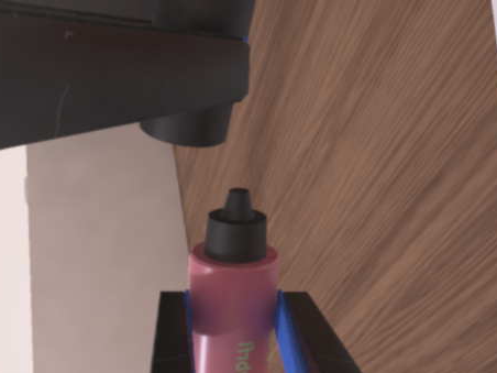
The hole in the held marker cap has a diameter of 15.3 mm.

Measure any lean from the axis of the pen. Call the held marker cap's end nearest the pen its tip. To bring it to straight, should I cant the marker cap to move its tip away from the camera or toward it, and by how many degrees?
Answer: Tip toward the camera, 7°
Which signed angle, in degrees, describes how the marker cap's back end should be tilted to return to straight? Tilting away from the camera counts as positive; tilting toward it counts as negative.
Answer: +7°
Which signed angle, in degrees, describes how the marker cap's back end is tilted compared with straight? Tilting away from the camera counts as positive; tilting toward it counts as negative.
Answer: -7°
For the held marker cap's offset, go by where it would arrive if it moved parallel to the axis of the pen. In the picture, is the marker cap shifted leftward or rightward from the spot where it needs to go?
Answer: It's shifted leftward.
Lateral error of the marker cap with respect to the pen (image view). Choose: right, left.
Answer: Left
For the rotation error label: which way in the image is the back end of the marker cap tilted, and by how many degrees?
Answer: Right, 9°
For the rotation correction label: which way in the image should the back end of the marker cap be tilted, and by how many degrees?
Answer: Left, 9°
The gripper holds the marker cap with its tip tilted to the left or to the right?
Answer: The tip is tilted to the left.
